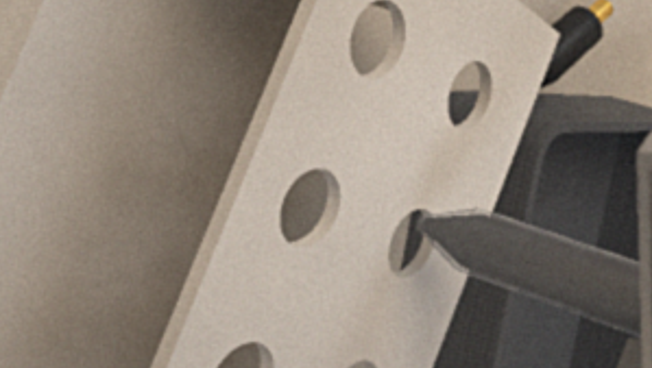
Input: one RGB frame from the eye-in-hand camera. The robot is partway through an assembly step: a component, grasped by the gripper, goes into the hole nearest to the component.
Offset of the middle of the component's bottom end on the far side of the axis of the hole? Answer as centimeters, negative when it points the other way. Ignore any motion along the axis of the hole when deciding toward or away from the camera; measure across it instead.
-0.45
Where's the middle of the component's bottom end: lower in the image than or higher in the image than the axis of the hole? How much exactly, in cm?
0.37 cm higher
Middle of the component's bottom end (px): (422, 222)
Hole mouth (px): (412, 243)
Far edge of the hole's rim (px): (432, 249)
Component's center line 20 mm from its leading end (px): (523, 258)
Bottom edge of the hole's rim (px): (399, 277)
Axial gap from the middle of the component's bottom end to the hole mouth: 0.34 cm
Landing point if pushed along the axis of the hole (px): (405, 217)
